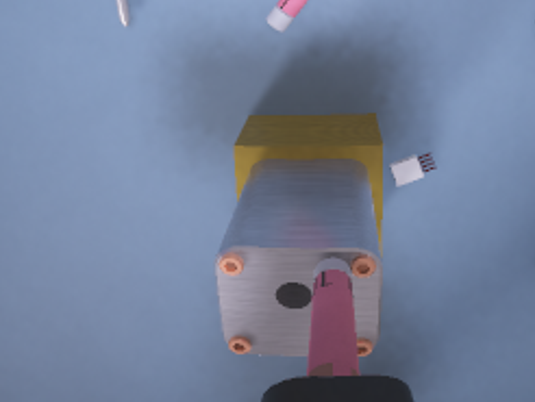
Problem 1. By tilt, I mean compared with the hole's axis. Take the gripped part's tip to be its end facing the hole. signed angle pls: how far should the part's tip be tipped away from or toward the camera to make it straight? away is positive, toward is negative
-9.4°
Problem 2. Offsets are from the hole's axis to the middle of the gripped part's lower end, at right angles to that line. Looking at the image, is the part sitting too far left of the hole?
No
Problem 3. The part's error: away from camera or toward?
Toward the camera.
